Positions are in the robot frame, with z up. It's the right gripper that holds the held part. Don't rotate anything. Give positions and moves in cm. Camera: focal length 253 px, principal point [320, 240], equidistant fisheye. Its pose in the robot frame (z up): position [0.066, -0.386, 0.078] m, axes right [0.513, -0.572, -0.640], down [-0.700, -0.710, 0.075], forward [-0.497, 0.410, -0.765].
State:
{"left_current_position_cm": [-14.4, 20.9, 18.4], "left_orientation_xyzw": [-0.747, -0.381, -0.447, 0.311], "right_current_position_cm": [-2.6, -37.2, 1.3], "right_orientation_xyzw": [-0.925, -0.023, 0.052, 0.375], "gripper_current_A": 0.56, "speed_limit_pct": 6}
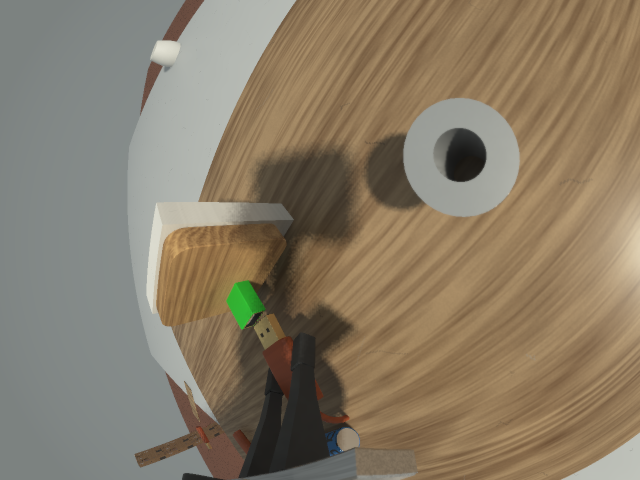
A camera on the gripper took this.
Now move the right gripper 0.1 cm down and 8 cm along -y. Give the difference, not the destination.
[0.0, -8.0, -0.1]
